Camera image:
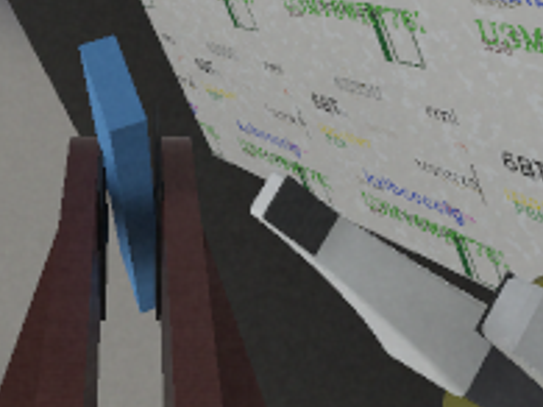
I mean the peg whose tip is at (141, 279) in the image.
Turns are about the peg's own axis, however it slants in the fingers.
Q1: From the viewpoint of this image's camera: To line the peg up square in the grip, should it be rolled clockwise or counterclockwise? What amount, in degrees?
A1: Clockwise, 18.2°

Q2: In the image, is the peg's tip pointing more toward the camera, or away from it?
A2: Away

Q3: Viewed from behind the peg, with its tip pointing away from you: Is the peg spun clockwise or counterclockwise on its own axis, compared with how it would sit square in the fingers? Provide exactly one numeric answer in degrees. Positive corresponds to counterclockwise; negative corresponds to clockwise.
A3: 18.2

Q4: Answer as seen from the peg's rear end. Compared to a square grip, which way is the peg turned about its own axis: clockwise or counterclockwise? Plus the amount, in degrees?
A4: Counterclockwise, 18.2°
